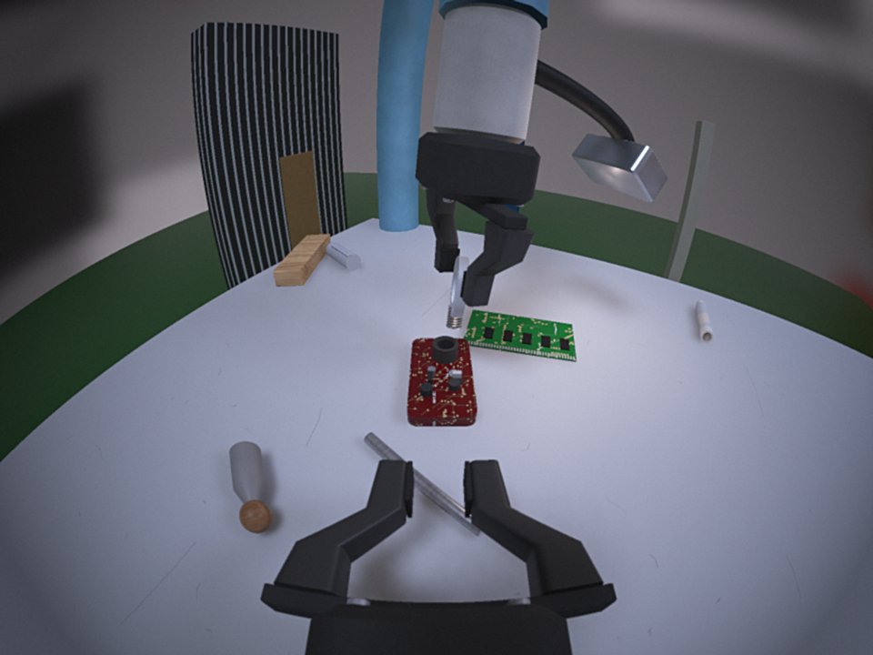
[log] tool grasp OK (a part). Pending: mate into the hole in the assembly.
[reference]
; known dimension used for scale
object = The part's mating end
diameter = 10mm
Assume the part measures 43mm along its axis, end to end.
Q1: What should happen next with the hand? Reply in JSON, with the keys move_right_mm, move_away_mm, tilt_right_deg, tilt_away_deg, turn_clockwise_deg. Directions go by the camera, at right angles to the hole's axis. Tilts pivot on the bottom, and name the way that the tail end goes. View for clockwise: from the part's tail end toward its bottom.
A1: {"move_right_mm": -4.8, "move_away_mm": -2.2, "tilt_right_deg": -5, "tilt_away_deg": -18, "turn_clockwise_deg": 0}
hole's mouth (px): (445, 343)
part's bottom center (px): (453, 327)
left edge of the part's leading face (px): (445, 326)
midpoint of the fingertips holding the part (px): (458, 283)
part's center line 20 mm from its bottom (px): (457, 294)
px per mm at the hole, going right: 1.6
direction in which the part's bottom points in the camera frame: [-0.12, 0.95, 0.28]
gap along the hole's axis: 10 mm
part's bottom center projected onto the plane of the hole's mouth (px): (453, 341)
